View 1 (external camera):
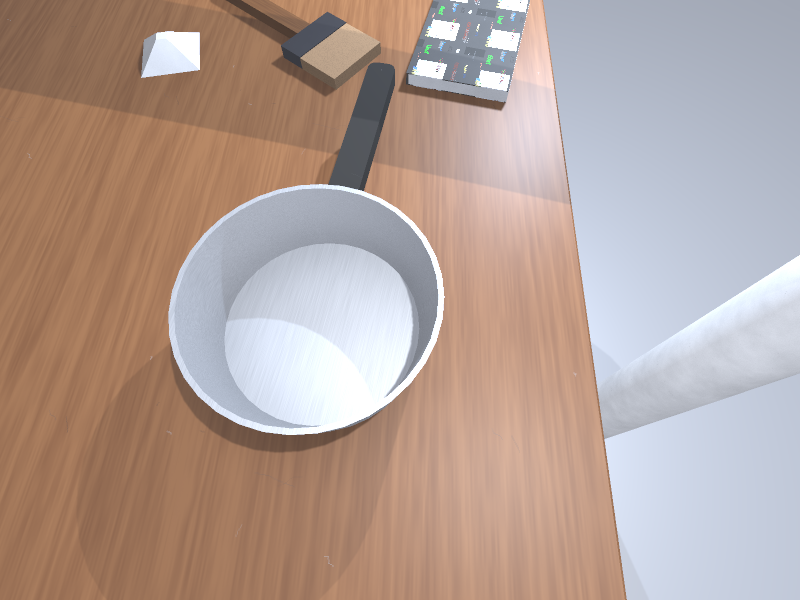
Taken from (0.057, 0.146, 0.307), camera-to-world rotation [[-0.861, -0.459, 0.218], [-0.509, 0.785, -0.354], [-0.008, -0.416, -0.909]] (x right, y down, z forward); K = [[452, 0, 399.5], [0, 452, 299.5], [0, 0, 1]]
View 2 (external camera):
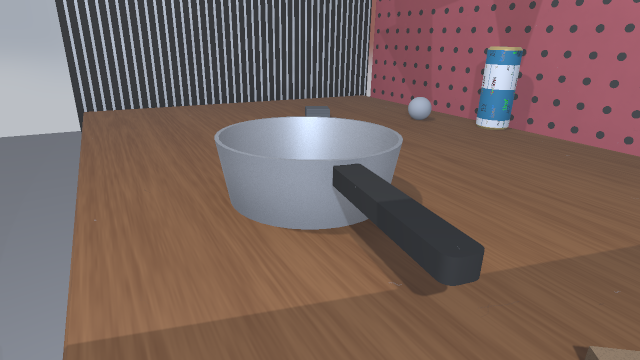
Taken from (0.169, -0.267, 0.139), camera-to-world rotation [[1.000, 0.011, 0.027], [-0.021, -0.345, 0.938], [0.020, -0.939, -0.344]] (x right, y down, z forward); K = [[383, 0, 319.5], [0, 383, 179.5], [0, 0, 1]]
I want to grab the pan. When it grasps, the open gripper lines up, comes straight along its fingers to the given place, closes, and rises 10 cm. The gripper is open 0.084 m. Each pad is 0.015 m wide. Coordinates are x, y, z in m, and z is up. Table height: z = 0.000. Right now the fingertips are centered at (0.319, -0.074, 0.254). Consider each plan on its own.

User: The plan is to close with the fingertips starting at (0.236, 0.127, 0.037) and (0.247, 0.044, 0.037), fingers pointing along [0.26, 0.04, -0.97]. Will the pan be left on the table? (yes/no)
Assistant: yes

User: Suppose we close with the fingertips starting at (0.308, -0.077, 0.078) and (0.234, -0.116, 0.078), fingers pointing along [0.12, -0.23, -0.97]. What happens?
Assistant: The fingers miss it, and close on air.
